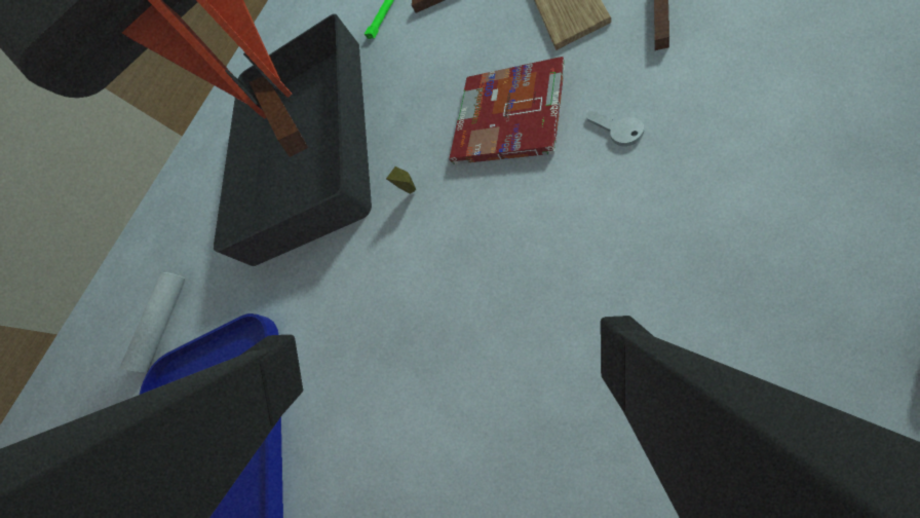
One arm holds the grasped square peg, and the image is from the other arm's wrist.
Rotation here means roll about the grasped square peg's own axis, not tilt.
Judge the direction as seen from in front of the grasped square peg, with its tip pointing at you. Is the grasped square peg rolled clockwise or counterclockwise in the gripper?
clockwise
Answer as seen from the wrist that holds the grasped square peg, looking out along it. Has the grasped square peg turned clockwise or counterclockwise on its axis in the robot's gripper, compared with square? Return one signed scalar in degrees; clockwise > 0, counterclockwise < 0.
-15
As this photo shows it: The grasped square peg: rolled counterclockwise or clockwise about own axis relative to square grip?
clockwise
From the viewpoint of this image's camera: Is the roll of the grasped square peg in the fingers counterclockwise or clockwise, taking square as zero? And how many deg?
clockwise, 15°
